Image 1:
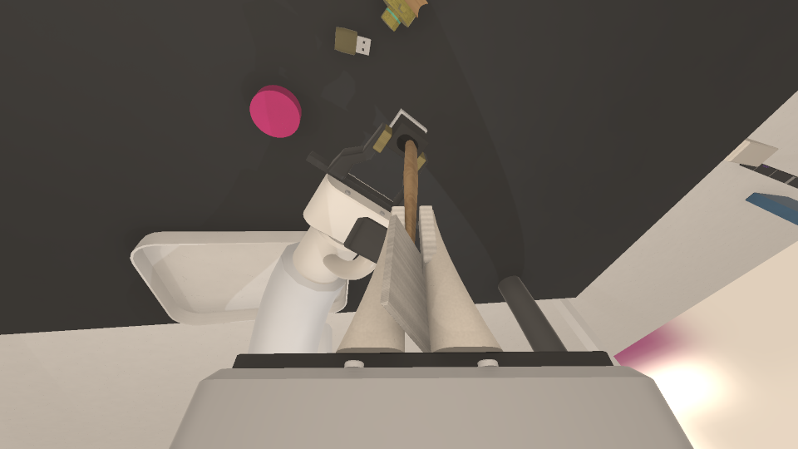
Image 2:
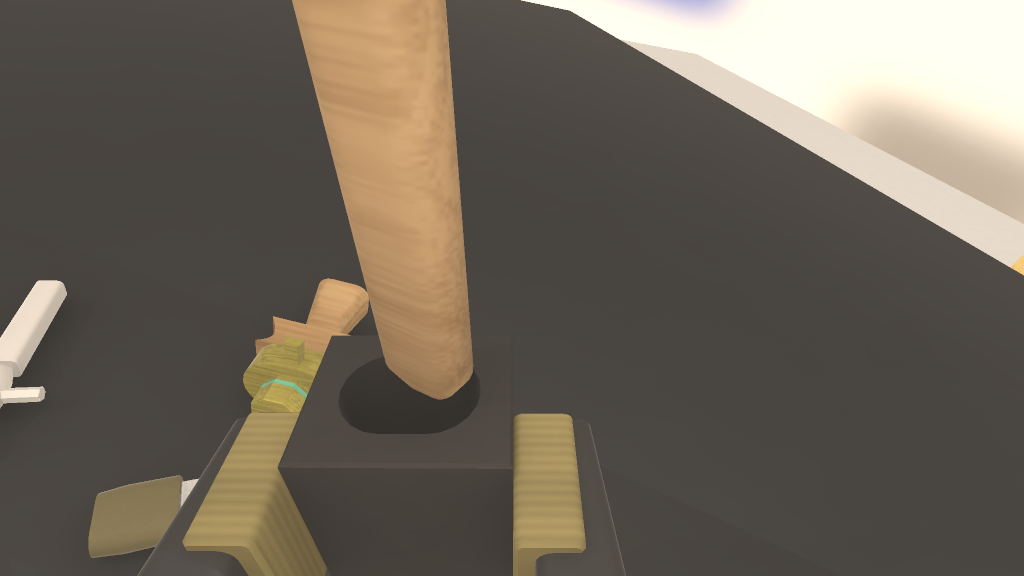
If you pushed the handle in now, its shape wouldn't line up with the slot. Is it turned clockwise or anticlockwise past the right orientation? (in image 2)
It's turned clockwise past it.
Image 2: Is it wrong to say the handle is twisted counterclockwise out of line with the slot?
Yes
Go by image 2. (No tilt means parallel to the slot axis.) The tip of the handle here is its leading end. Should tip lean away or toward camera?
toward
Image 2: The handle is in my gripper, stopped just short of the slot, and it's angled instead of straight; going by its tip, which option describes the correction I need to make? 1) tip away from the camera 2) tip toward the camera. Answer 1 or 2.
2
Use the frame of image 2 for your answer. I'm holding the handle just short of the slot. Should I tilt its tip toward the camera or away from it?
Toward the camera.
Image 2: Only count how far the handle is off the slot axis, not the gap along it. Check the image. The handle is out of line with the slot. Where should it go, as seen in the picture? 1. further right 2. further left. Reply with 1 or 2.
2
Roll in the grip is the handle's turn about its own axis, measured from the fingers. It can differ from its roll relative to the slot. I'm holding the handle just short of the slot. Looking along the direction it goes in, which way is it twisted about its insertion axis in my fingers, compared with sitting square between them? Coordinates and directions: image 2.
Counterclockwise
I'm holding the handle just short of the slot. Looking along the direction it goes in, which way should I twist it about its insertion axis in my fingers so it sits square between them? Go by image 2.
Clockwise
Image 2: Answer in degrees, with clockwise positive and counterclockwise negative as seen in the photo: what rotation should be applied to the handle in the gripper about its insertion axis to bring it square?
+25°
